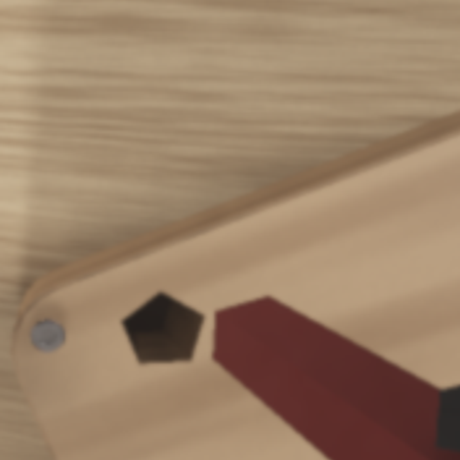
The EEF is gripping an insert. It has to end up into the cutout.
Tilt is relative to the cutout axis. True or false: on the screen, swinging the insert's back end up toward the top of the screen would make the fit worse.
False
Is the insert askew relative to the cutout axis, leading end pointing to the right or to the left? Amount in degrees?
6° left
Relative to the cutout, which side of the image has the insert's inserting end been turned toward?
Left
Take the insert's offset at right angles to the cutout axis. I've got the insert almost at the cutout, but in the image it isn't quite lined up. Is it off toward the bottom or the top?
top
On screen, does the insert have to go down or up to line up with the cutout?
Down
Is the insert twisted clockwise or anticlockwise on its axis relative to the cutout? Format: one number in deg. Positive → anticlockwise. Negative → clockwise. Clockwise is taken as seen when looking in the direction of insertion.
-23
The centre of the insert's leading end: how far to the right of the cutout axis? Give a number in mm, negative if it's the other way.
+5.7
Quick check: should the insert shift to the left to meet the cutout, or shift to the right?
It should shift to the left.
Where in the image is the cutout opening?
[163, 330]
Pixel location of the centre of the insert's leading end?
[251, 334]
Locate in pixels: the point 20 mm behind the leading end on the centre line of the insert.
[323, 384]
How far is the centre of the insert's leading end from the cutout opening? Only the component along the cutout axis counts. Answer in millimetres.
Hard to tell when looking along the axis: roughly 16 to 31 mm. A look from the side would settle it.
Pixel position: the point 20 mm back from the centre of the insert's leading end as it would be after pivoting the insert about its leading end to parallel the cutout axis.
[294, 361]
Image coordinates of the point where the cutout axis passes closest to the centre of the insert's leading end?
[186, 355]
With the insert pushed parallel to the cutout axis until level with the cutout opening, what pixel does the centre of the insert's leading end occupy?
[216, 313]
